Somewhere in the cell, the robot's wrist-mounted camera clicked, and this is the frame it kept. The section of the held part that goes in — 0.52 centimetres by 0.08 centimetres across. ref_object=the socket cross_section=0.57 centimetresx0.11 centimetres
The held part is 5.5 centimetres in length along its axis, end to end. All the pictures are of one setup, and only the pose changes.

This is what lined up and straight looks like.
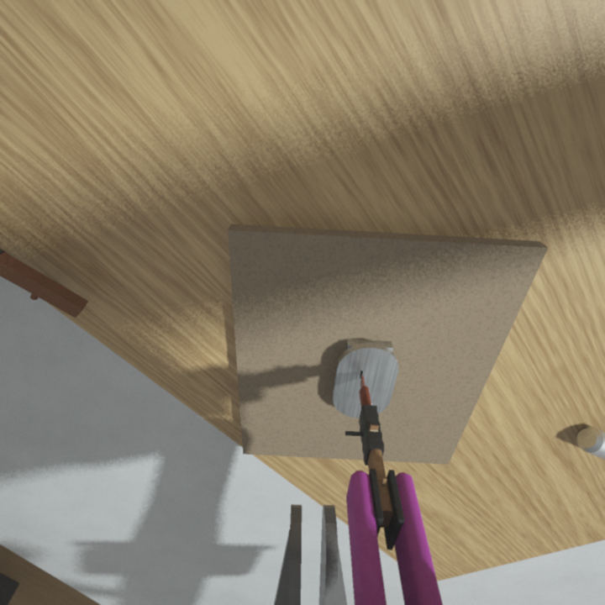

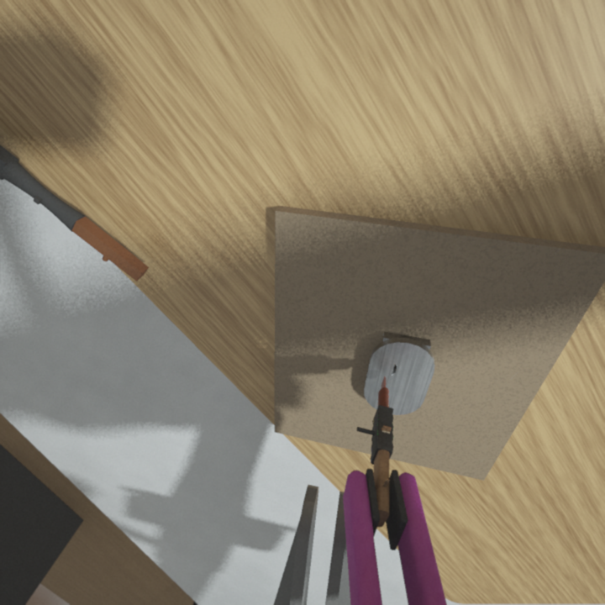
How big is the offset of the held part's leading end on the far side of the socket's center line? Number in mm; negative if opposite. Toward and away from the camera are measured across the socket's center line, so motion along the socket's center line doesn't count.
3
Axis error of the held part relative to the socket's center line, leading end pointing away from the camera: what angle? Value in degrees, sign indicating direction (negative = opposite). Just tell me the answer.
0.1
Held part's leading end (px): (383, 380)
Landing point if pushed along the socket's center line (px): (384, 374)

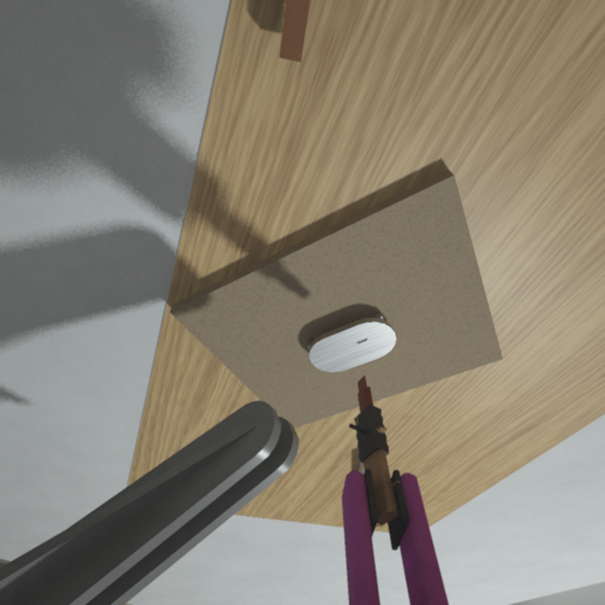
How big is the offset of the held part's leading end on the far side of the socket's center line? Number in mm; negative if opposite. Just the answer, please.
-2
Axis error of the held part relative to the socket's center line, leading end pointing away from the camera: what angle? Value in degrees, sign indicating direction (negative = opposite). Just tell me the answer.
6.6
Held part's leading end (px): (361, 378)
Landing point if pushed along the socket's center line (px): (353, 339)
